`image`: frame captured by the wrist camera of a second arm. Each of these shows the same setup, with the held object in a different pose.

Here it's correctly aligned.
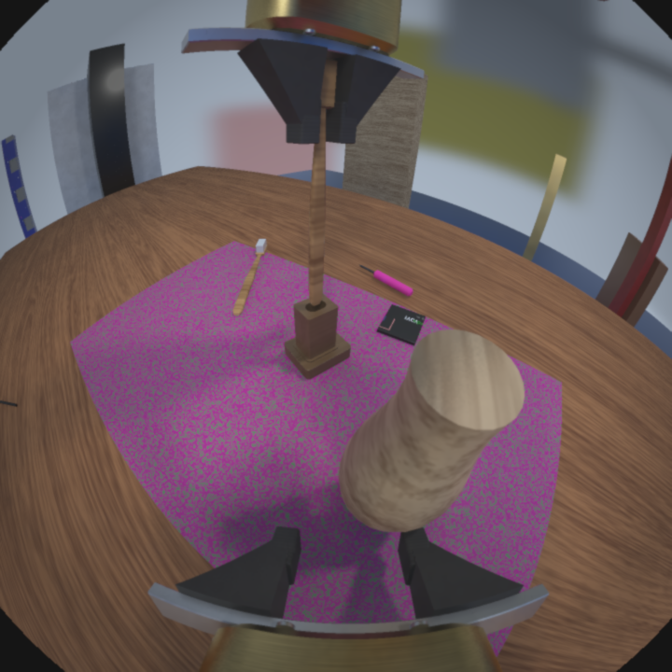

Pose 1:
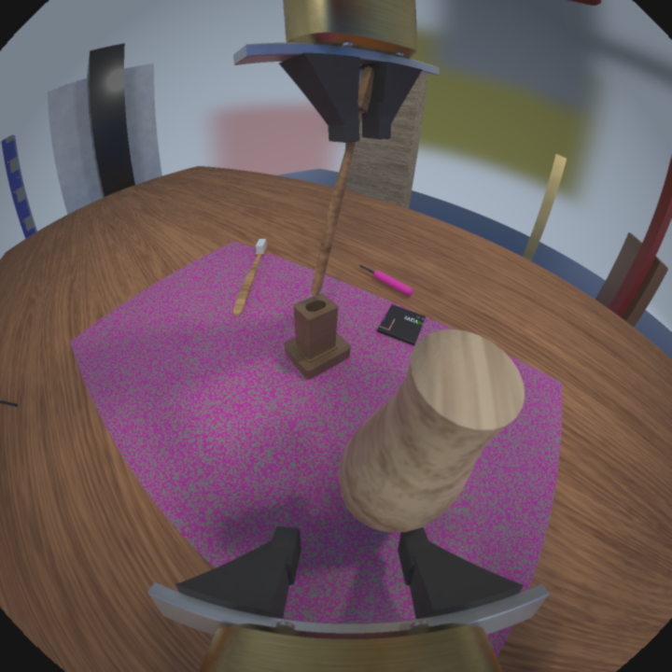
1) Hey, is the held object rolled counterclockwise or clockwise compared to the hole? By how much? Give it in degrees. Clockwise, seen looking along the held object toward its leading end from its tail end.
counterclockwise, 29°

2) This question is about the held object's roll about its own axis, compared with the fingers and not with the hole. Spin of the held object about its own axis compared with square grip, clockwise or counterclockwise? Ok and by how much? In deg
counterclockwise, 28°
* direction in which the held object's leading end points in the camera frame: [-0.23, 0.80, 0.56]
